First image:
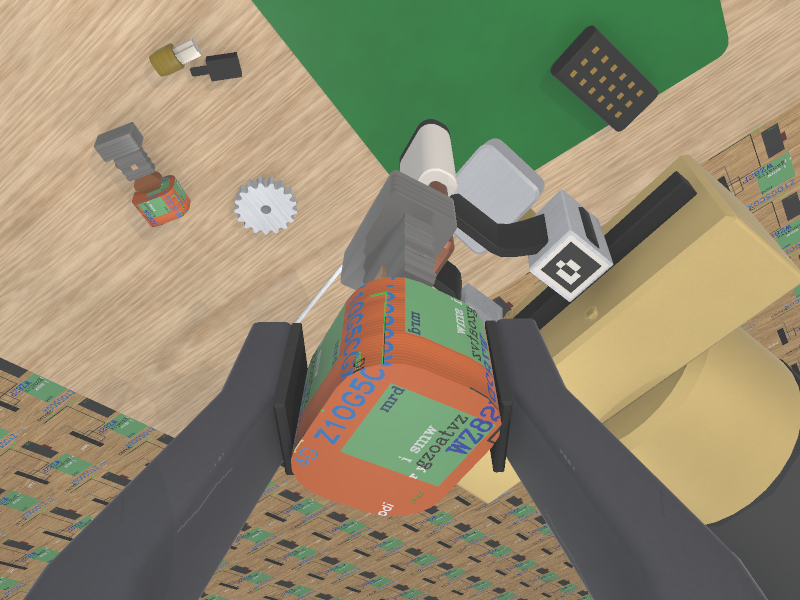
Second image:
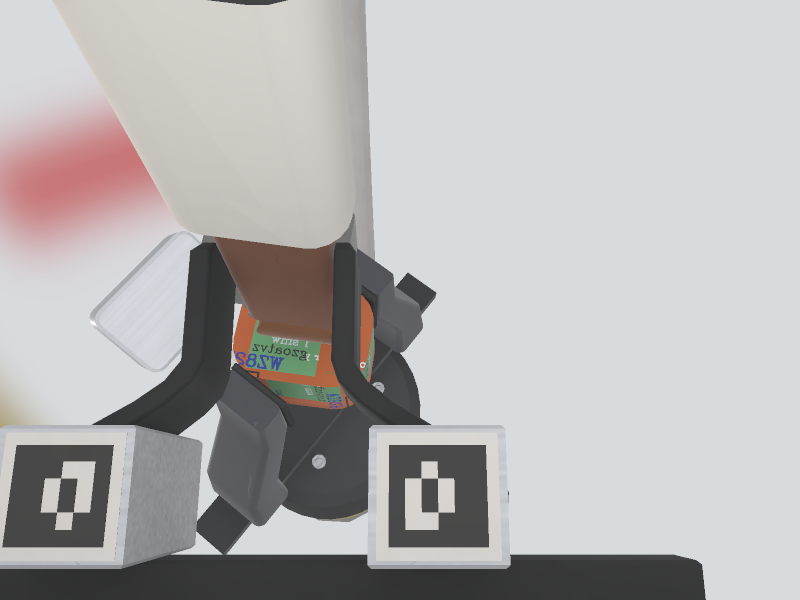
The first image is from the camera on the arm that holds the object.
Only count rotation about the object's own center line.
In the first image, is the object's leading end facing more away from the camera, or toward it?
Away
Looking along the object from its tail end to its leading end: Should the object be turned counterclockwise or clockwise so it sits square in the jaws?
Counterclockwise
